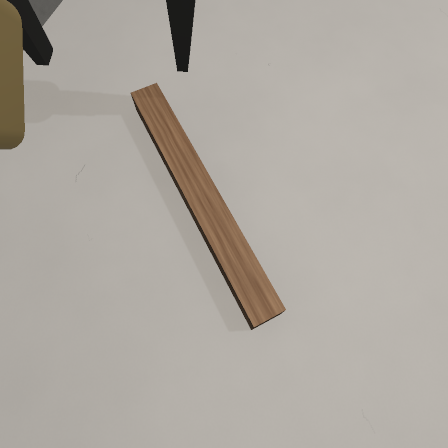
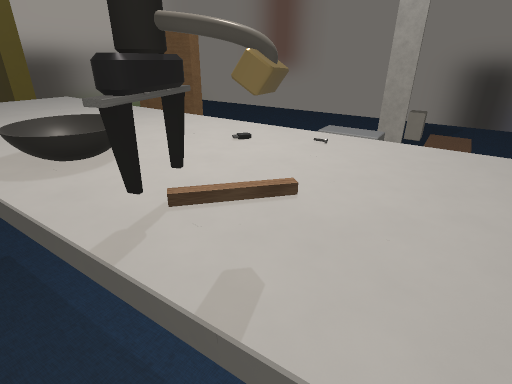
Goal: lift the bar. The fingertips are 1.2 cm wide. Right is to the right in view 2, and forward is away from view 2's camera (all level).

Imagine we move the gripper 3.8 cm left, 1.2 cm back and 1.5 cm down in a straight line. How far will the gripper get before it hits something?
All the way
